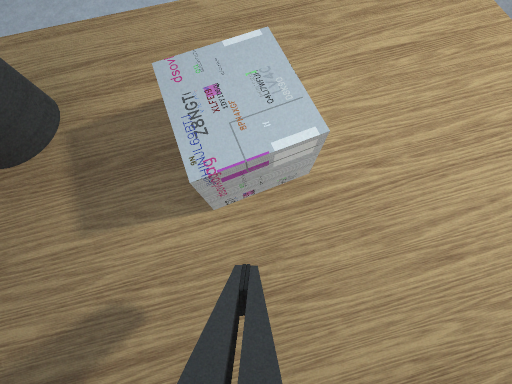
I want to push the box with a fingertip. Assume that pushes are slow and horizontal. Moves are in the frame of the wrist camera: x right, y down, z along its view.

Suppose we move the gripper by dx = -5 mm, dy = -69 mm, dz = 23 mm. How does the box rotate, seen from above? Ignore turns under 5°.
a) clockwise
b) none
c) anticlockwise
b
